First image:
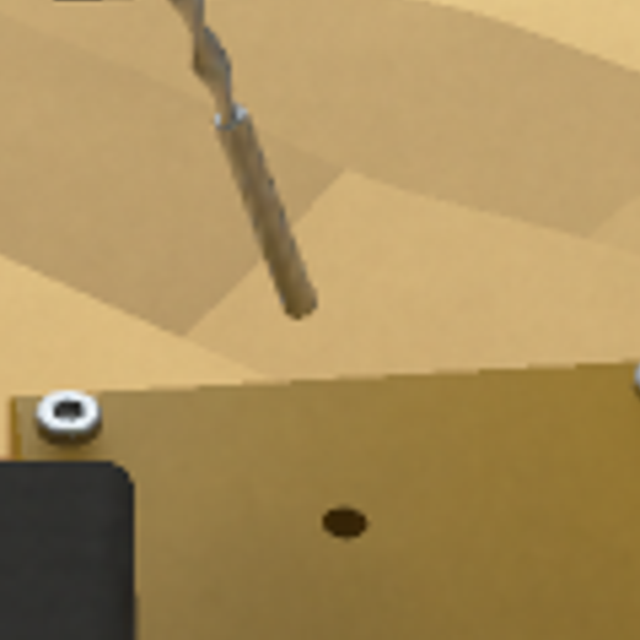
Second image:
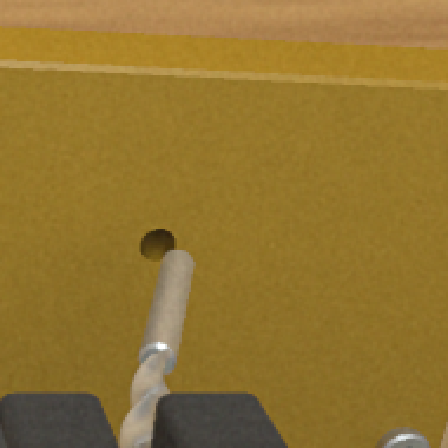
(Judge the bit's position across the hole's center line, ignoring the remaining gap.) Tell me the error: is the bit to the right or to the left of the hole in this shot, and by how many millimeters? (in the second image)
To the left, 3.9 millimeters

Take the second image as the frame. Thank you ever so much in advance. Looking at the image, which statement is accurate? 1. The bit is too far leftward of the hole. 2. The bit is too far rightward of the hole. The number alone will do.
1

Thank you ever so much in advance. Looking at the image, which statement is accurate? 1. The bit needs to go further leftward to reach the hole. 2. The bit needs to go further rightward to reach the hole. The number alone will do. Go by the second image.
2

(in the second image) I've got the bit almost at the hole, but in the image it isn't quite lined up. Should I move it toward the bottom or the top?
bottom

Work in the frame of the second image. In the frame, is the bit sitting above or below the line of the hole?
Above

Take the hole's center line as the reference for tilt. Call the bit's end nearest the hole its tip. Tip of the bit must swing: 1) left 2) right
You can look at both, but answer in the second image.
1

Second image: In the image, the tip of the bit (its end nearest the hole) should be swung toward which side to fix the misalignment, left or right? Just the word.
left

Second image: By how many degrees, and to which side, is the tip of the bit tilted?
20° to the right
